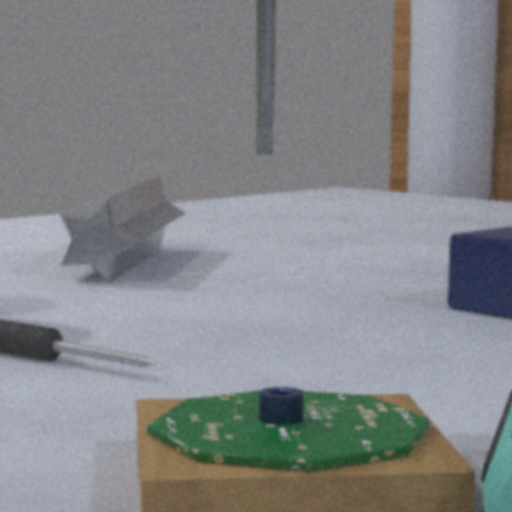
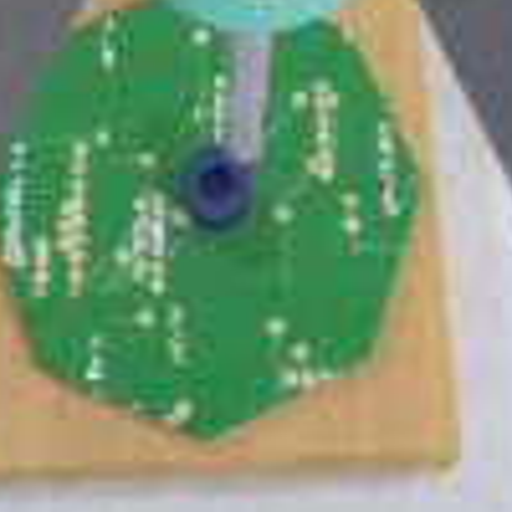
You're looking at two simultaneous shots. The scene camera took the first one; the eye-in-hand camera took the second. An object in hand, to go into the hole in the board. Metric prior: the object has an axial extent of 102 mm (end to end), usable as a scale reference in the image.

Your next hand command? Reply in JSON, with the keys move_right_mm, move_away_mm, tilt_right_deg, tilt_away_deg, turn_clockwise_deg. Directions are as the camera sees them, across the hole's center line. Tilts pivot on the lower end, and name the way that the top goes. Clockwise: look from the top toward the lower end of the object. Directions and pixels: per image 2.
{"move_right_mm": -2.8, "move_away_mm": 9.7, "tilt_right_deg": 0, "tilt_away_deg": -8, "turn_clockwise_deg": -4}
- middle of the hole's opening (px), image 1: (281, 391)
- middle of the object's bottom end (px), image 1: (264, 154)
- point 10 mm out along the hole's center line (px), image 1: (281, 337)
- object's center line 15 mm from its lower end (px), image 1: (265, 69)
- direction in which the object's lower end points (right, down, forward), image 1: [0.00, 0.93, 0.38]
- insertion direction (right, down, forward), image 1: [0.00, 0.97, 0.25]
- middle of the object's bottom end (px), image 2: (243, 146)
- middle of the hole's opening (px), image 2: (215, 181)
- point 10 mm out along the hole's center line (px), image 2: (216, 152)
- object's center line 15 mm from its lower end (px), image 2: (247, 64)
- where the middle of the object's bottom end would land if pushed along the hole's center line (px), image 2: (238, 273)
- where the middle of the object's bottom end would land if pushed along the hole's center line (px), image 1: (263, 379)
